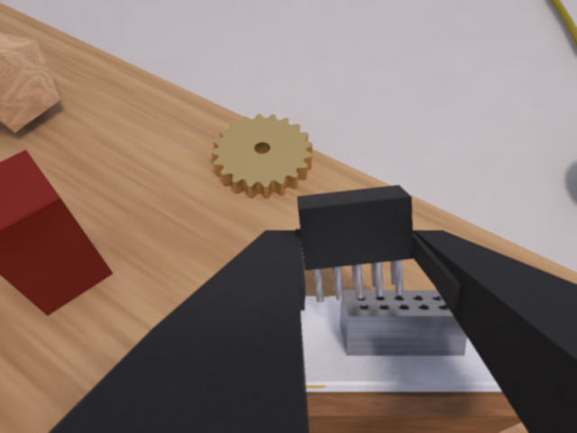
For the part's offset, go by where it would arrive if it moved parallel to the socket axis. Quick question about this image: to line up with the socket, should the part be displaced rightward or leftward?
It should be displaced rightward.
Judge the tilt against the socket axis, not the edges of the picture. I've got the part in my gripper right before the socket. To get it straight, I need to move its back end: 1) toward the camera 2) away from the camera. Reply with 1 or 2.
2
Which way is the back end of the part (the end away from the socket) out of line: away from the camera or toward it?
Toward it
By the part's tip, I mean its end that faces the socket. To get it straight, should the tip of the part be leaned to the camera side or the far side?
Lean it 3° to the camera side.
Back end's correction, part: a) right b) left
a
